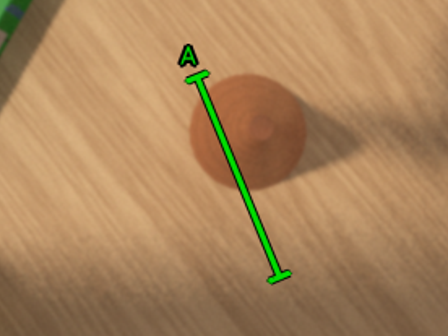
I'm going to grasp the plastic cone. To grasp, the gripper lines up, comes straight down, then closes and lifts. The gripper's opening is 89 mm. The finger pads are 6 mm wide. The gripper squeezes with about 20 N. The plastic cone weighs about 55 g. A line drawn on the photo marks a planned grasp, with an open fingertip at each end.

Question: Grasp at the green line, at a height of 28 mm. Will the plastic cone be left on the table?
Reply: Yes
